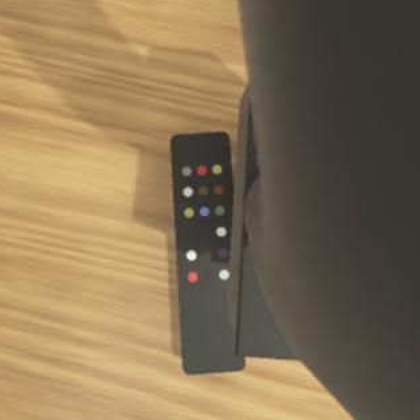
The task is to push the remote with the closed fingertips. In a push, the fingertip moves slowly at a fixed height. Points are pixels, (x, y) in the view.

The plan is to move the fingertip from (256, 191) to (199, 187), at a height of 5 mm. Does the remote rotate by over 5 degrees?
Yes.
